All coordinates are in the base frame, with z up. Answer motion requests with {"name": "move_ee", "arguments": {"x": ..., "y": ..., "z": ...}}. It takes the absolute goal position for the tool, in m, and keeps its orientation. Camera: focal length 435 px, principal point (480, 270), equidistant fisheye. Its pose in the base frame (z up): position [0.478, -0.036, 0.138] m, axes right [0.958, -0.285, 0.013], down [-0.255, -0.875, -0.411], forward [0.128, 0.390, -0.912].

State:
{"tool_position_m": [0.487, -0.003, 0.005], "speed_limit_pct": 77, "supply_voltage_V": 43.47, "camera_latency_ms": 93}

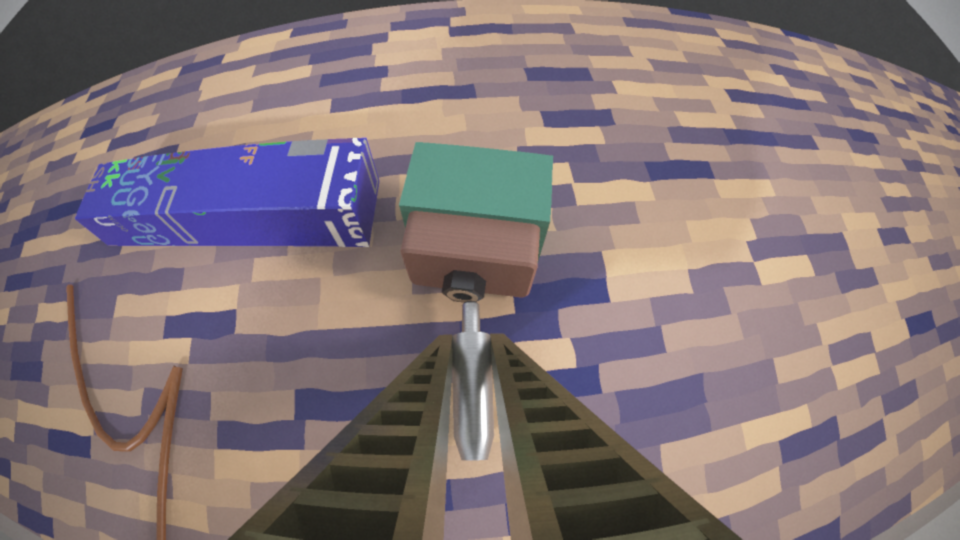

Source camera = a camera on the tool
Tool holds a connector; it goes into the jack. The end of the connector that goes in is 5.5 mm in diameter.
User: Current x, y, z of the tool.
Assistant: [0.487, -0.003, 0.005]
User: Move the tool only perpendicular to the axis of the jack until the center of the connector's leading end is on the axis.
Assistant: {"name": "move_ee", "arguments": {"x": 0.485, "y": -0.002, "z": 0.009}}
